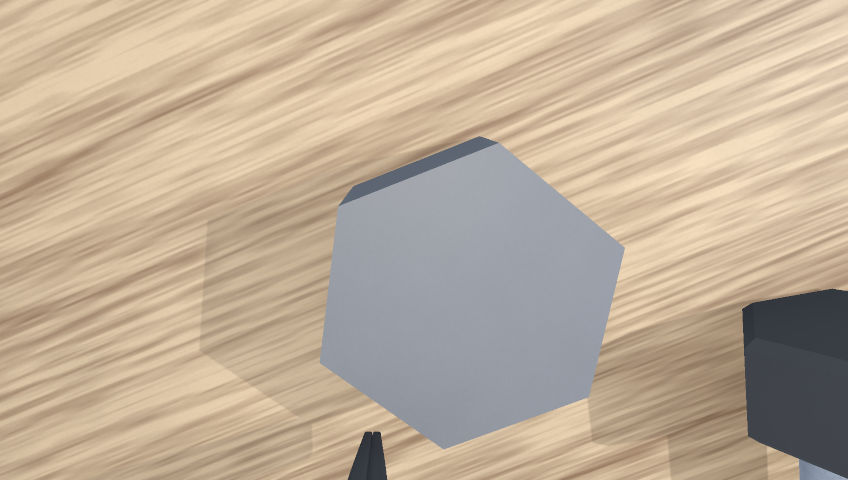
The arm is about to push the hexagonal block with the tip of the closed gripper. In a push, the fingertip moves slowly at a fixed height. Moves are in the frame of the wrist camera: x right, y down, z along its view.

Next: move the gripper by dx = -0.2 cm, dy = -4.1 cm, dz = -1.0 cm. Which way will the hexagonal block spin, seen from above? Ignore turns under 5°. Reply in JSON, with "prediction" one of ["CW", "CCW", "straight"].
{"prediction": "CW"}
